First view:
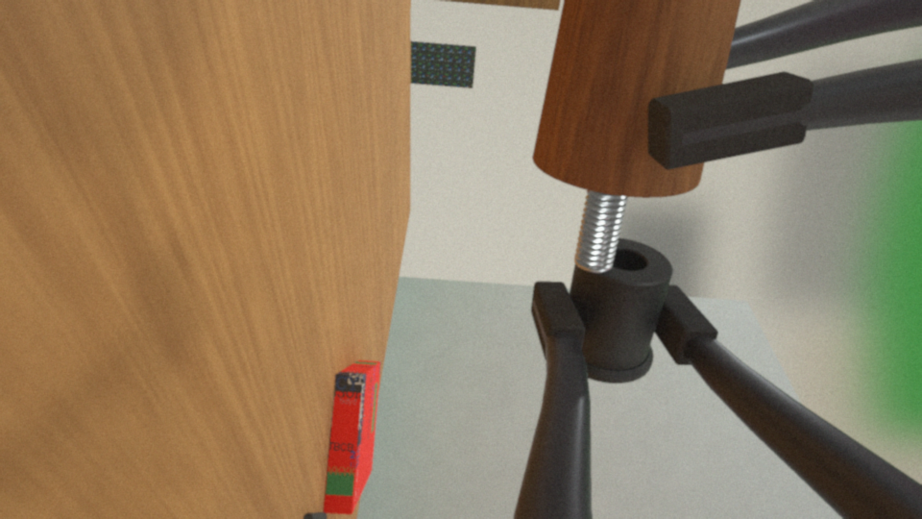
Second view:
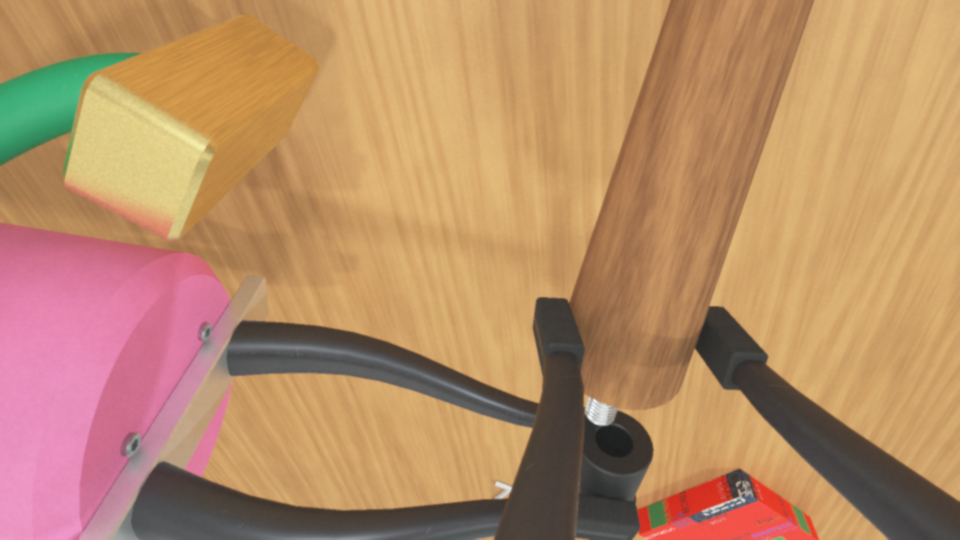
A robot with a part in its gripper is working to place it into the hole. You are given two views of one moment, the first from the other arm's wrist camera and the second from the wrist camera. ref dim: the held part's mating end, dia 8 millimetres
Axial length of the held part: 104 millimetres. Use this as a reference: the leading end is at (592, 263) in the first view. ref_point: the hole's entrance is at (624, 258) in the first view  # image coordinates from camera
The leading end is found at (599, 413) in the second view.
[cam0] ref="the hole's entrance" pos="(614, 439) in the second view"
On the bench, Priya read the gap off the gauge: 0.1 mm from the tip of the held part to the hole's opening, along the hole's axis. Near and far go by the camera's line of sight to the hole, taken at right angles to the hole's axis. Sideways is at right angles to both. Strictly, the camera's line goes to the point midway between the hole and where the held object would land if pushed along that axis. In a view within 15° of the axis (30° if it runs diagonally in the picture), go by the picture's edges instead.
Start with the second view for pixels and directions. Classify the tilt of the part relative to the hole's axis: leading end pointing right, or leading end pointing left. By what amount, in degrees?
0°
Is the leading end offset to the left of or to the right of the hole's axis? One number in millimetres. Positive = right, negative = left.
-5
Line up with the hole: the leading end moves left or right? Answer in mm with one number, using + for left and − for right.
-5
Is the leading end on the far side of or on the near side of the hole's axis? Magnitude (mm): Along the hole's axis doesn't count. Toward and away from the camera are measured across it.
6 mm to the far side
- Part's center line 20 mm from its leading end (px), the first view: (612, 170)
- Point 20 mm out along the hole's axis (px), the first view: (647, 168)
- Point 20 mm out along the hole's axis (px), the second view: (634, 387)
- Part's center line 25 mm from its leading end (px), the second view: (622, 346)
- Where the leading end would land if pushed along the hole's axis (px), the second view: (599, 413)
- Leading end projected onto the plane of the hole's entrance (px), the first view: (592, 264)
